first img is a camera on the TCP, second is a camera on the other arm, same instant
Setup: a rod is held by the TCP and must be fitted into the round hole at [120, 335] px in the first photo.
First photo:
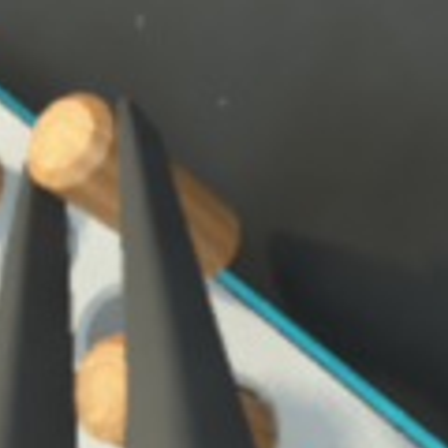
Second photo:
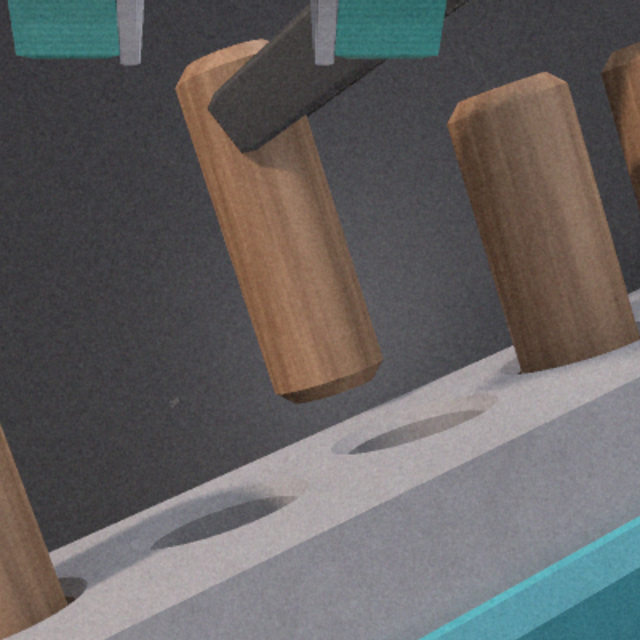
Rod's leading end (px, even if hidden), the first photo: (205, 242)
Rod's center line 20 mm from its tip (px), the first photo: (146, 198)
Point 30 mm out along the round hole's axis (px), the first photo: (16, 282)
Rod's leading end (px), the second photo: (333, 390)
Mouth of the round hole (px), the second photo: (413, 423)
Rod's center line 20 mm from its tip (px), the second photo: (286, 242)
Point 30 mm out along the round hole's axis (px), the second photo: (332, 169)
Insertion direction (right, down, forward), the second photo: [0.32, 0.93, 0.17]
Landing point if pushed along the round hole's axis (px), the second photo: (341, 415)
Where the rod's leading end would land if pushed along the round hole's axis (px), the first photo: (214, 248)
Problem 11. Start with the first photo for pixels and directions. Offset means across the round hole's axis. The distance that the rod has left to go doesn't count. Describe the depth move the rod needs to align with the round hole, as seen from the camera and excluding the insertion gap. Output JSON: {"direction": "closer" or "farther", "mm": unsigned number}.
{"direction": "farther", "mm": 8.6}
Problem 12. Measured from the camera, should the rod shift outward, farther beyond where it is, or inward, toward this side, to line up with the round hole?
Outward
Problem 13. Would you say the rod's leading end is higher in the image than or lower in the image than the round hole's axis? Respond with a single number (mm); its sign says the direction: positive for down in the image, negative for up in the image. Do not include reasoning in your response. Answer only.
-21.1
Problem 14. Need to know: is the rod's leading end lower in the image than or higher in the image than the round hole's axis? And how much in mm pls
21.1 mm higher
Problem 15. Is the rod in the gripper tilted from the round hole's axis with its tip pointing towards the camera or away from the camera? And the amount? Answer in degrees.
1° away
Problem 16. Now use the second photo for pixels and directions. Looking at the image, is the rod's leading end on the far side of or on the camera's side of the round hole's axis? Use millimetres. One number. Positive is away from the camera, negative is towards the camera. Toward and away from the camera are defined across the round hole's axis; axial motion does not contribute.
21.4
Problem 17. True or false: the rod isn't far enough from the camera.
False
